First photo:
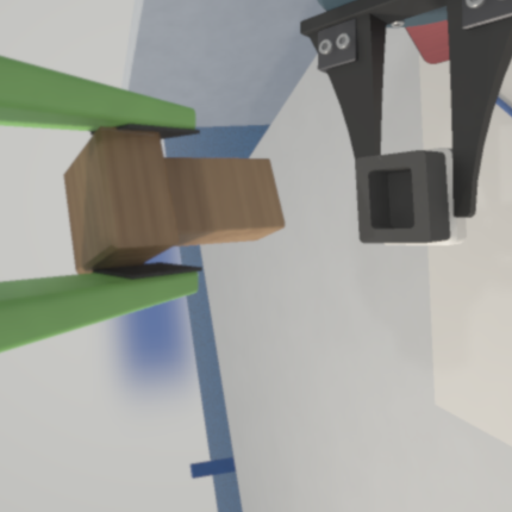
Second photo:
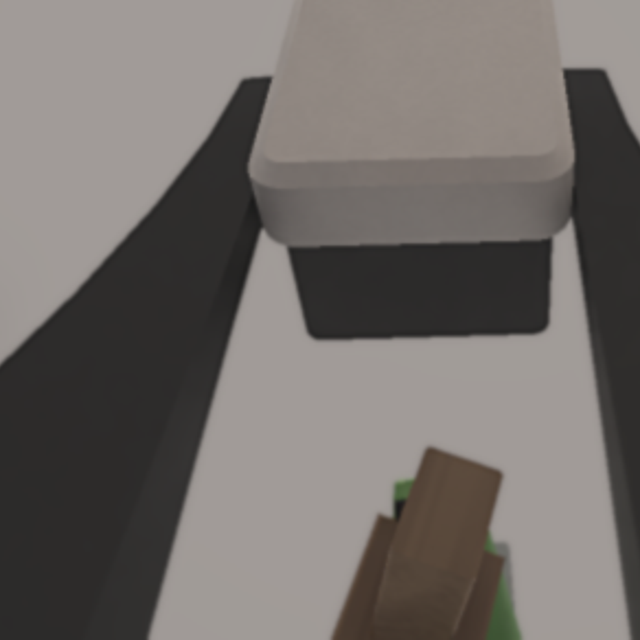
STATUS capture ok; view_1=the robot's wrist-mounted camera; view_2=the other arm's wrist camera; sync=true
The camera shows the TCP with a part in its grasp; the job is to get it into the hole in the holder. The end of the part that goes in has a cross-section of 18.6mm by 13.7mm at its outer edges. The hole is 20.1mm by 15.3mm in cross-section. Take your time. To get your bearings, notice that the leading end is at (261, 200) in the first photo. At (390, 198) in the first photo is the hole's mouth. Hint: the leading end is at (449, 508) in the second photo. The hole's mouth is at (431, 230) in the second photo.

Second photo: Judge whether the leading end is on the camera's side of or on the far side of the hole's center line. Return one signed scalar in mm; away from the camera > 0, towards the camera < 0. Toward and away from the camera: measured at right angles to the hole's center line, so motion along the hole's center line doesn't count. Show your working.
The second photo: leading end at (449, 508), hole at (431, 230)
The first photo: leading end at (261, 200), hole at (390, 198)
Let g be the gap along the axis, d the offset away from the second photo's camera, and s the offset to the right in the second photo
s ≈ -0.9 mm
In the second photo it looks 43.6 mm out along the axis: 0.69 g - 0.72 d = 43.6
In the first photo it looks -0.1 mm across the axis (down is positive): 1.0 d + 0.05 s = -0.1
Solving: g = 63.1 mm, d = -0.1 mm
=> -0.1
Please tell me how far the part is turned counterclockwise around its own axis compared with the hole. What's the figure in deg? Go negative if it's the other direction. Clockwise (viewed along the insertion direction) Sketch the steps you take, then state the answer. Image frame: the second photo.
Across its leading end, its midline runs from (408, 494) to (491, 523)
Matched to the hole, that would run from (406, 505) to (492, 511)
So it's rolled about 16° counterclockwise
=> 16
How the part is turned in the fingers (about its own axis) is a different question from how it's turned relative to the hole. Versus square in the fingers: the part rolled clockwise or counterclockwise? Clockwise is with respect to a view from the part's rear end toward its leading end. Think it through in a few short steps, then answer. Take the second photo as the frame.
Across its leading end, its midline runs from (408, 494) to (491, 523)
Square in the fingers, that would run from (406, 507) to (492, 510)
So it's rolled about 18° counterclockwise
=> counterclockwise
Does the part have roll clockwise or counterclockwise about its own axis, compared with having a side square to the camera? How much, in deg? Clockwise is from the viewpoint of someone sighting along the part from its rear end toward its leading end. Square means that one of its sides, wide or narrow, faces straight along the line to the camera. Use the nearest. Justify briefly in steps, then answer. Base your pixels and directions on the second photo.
Across its leading end, its midline runs from (408, 494) to (491, 523)
Square to the camera, that would run from (408, 494) to (491, 523)
So it's rolled about 0°
=> 0 deg
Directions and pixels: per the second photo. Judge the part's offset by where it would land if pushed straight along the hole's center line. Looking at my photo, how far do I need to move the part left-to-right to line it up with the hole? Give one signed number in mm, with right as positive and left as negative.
+0.9 mm
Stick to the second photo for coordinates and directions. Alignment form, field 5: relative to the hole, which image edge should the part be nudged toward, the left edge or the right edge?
Right edge
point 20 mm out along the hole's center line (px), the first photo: (356, 199)
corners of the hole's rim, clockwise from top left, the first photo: (367, 170), (411, 165), (415, 228), (371, 229)
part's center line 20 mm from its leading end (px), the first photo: (195, 202)
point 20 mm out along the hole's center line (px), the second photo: (441, 340)
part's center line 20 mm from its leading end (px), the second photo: (431, 566)
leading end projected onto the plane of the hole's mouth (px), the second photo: (423, 231)
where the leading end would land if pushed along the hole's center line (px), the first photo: (387, 198)
